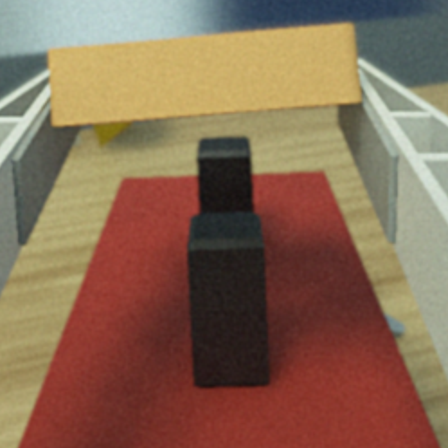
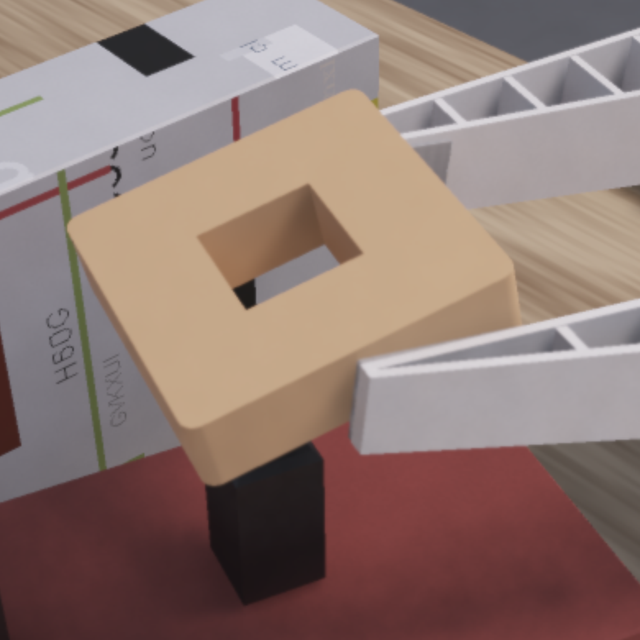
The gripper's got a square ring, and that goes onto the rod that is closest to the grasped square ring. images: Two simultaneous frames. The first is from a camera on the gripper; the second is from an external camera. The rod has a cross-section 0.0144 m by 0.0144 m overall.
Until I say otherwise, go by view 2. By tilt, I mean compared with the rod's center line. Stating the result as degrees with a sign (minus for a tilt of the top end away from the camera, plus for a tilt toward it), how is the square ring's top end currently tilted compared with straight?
+7°

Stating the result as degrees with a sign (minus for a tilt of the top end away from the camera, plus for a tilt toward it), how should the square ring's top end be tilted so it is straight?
-7°

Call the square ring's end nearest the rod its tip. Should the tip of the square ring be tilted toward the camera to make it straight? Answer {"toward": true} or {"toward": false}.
{"toward": true}

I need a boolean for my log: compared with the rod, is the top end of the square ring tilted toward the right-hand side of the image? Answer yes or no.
no

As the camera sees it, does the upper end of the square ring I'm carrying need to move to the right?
Yes

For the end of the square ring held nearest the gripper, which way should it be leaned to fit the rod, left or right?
right

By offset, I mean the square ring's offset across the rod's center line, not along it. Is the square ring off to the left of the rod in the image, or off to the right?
It's off to the right.
